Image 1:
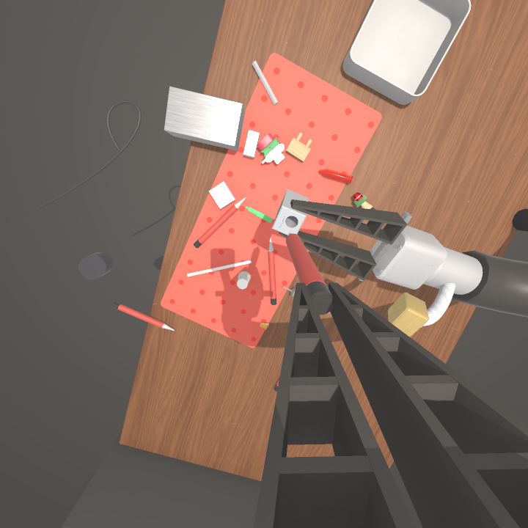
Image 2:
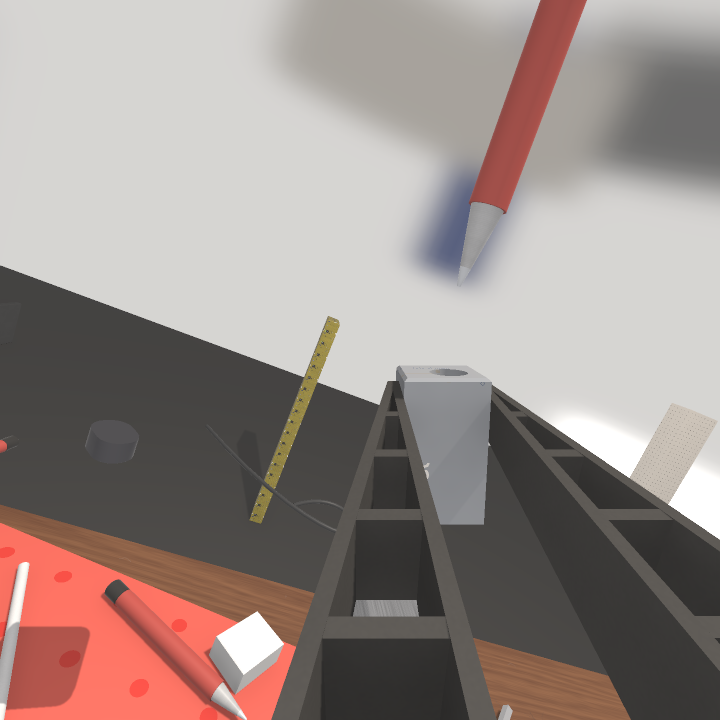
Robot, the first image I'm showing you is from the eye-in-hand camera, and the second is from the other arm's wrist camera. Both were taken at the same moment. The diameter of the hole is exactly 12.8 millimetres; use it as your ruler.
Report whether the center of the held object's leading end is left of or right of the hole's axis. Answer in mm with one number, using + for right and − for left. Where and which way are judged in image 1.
0.5
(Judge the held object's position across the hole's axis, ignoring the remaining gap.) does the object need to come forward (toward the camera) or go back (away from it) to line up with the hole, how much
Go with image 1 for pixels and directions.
back, 2.1 mm
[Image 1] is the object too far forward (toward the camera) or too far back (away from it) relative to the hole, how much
too far forward, 2.1 mm
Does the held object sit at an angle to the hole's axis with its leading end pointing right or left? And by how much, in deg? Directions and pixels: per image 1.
Left, 9 degrees
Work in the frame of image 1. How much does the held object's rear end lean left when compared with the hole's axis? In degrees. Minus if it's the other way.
-9
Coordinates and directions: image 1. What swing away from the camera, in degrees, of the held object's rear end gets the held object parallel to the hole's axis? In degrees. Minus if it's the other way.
16
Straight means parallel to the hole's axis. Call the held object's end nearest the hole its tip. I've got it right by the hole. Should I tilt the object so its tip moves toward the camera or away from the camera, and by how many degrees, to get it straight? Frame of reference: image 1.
Tip toward the camera, 16°
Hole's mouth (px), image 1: x=291, y=221
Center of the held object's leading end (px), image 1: x=289, y=233
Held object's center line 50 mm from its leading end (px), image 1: x=296, y=249
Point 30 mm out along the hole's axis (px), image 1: x=288, y=235
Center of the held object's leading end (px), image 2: x=458, y=286
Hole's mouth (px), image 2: x=448, y=372
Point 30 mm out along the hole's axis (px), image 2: x=451, y=283
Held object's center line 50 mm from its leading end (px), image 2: x=517, y=124
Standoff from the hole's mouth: 28.9 mm
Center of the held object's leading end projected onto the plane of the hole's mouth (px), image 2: x=454, y=372
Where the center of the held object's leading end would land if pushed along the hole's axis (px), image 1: x=292, y=220
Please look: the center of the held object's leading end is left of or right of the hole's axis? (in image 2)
Right
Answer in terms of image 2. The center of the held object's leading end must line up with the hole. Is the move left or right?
Left
